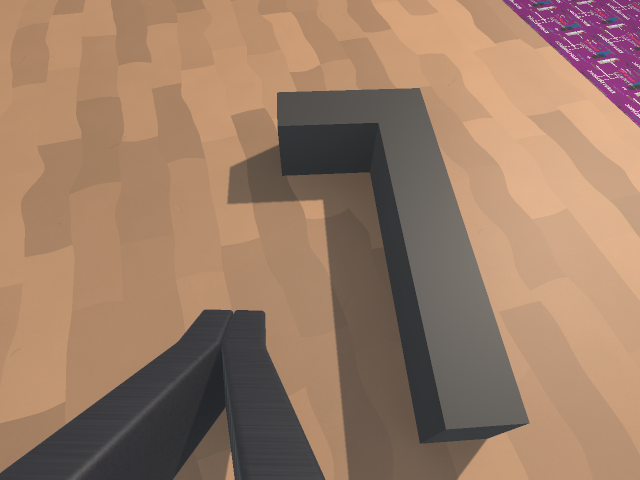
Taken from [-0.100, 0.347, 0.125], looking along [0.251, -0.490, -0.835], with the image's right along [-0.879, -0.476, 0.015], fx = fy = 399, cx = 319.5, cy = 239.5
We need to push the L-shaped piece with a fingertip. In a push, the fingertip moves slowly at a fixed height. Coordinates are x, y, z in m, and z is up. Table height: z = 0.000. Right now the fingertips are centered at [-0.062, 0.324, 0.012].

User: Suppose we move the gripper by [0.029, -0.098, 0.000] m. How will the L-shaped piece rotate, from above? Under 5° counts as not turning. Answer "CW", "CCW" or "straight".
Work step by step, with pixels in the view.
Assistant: The push goes from [235, 342] to [312, 114].
In the view, it goes mostly up.
The center of mass is at [394, 208].
The push's line passes left of the center of mass.
Pushing up, left of the center of mass, turns it clockwise.
Answer: CW

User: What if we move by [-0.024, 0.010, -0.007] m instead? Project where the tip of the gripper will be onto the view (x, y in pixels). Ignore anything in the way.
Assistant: [289, 422]
